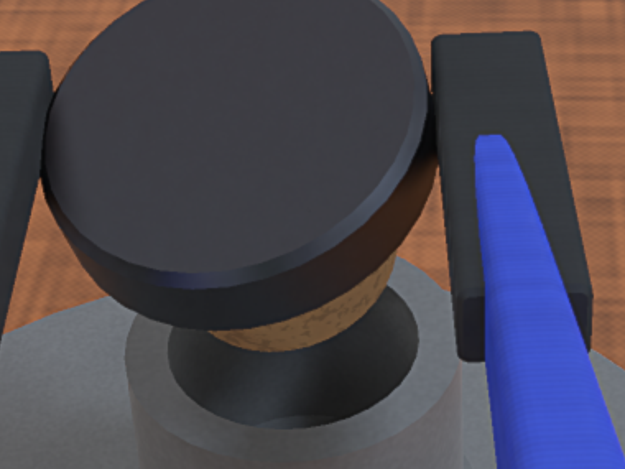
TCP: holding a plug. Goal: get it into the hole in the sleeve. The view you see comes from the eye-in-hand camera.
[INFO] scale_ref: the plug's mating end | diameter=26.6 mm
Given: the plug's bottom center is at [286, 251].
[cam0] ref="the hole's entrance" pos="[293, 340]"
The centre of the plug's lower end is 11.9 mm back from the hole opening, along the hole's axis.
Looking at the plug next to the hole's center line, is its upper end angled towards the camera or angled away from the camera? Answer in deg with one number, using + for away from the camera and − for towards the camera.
-18
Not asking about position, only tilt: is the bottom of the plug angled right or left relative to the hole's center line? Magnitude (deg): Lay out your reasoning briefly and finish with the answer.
Bottom at [286, 251]
20 mm back along its center line: [239, 138]
If it were straight, that would be at [275, 88]
The difference has a component of 39.0 px left
At about 10.45 px/mm, that's 39.0 / 10.45 = 3.7 mm
Its upper end leans asin(3.7 / 20) = 11° that way, so its bottom points right
Answer: 11 degrees right
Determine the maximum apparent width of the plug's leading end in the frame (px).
225
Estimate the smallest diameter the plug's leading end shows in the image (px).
183
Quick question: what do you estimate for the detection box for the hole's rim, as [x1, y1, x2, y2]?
[168, 261, 418, 429]
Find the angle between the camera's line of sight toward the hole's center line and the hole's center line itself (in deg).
49
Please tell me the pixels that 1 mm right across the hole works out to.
9.4
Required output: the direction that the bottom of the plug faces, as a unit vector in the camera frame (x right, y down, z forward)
[0.20, 0.63, 0.75]
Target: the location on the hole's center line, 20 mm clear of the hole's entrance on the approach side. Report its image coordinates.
[282, 188]
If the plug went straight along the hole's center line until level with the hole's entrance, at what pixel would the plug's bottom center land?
[293, 340]
